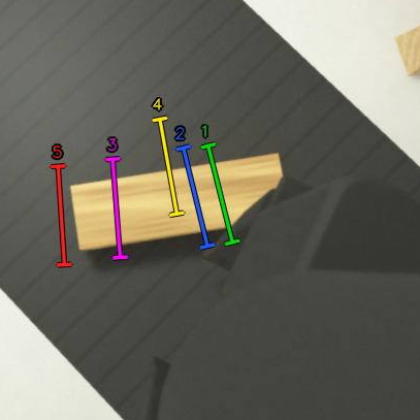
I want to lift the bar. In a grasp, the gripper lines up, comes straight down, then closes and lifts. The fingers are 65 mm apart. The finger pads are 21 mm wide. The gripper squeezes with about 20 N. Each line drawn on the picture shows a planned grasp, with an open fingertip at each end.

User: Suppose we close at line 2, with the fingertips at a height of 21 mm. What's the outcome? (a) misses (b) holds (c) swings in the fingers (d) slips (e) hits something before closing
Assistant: b
